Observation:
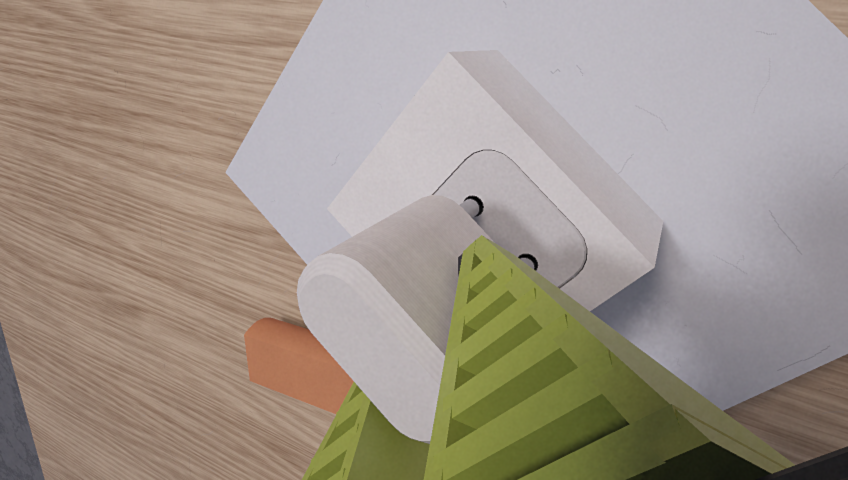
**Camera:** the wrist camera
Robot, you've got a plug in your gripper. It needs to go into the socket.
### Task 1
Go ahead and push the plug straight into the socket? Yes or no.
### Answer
Yes. It's lined up and straight, so push it straight in.
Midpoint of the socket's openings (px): (500, 234)
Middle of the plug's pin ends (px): (498, 236)
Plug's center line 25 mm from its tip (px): (457, 276)
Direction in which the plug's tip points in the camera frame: [0.44, -0.32, 0.84]
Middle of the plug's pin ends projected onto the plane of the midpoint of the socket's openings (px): (500, 234)
